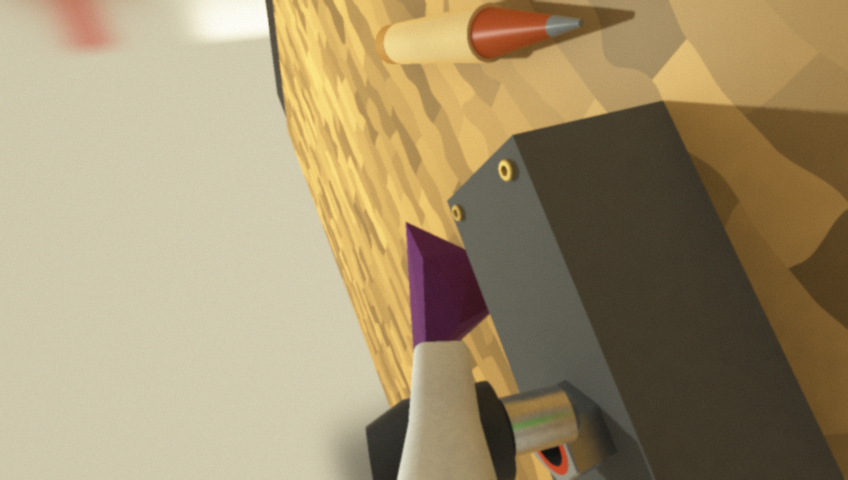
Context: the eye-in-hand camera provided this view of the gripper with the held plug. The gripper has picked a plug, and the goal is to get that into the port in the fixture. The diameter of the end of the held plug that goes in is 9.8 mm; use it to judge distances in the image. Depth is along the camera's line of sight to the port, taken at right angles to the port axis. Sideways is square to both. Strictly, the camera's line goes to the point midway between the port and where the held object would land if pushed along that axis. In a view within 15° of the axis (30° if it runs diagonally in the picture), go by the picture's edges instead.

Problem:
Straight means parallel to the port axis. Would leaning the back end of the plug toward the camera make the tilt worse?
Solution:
No
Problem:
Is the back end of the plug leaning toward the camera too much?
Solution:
No
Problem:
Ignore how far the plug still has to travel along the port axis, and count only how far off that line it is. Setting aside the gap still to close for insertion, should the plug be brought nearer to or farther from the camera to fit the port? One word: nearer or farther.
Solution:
farther
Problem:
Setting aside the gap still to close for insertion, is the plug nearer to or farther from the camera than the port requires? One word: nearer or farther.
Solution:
nearer
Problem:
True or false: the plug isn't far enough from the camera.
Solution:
True
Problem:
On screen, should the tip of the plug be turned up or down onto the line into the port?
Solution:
up
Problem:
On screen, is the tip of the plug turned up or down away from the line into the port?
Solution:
down
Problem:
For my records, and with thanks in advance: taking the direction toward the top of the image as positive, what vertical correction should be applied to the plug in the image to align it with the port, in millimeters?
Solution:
-2.8 mm
